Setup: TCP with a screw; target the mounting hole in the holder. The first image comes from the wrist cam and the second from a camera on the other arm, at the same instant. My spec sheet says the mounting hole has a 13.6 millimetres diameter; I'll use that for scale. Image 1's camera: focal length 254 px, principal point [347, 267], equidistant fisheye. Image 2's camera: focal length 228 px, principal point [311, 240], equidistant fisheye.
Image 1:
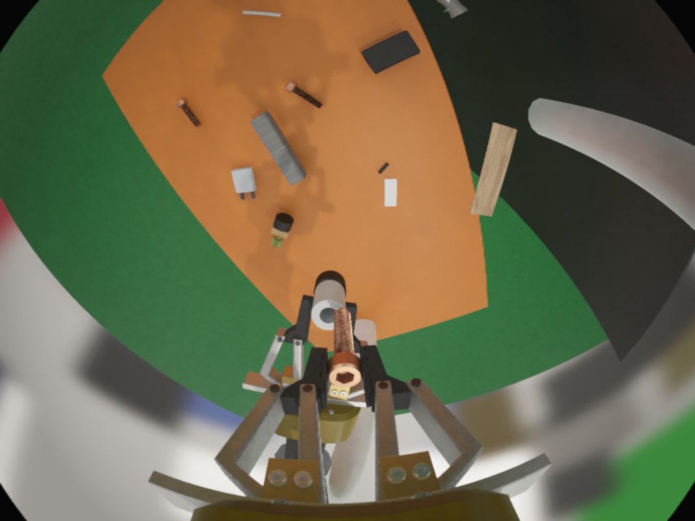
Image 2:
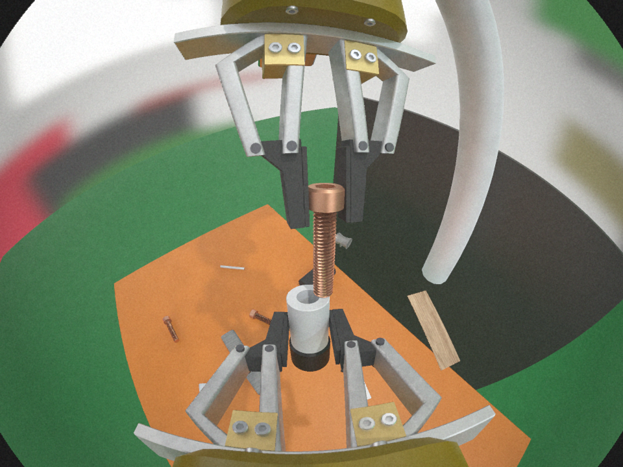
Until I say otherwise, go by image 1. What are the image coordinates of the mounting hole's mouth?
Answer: [328, 315]

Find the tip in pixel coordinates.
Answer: [341, 314]

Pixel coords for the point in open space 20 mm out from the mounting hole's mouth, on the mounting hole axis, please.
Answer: [327, 330]

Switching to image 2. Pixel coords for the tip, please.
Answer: [323, 292]

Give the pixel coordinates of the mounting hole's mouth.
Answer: [307, 296]

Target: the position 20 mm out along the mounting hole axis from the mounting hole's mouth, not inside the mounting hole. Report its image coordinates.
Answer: [306, 267]

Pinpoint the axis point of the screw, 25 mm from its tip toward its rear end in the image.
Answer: [324, 256]

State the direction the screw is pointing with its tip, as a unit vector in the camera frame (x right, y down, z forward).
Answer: [0.01, 0.90, 0.44]

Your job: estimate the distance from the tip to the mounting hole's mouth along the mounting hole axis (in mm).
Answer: 0.4

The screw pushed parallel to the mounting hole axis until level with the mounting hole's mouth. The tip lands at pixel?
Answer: [323, 292]

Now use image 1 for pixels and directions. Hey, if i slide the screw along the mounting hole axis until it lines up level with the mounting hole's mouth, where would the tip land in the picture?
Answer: [341, 313]

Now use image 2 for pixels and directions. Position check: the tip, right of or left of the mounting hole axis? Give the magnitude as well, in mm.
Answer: 9.0 mm right

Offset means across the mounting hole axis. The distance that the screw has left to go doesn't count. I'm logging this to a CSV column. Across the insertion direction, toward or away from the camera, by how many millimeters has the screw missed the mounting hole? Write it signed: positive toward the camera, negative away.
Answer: -3.6

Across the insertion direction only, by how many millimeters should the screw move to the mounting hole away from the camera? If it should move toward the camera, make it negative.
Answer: -3.6 mm

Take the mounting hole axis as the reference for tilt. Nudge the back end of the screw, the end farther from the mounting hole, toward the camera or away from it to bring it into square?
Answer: Away from it
